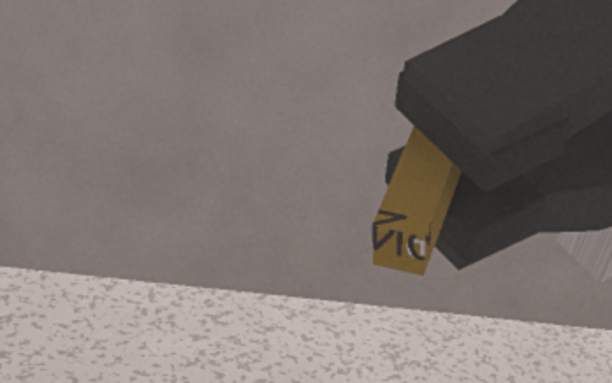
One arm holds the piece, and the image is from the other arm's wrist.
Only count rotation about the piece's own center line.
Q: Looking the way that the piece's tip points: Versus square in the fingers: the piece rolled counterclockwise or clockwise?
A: Clockwise

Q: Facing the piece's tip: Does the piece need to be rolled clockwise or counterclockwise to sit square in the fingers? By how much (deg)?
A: Clockwise, 6.3°
